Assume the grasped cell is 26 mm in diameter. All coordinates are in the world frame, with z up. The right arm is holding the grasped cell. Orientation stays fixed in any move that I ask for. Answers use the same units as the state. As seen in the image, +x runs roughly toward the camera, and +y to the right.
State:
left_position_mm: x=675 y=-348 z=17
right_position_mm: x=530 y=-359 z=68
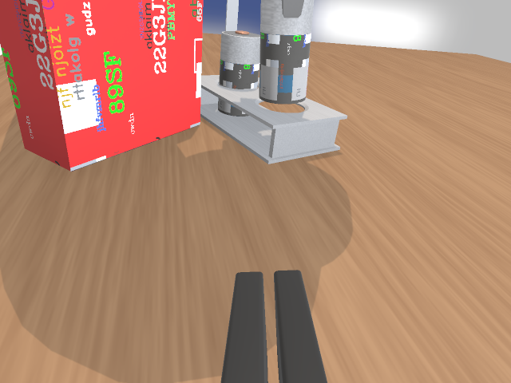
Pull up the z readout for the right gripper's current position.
68 mm
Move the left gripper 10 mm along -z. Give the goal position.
x=675 y=-348 z=7
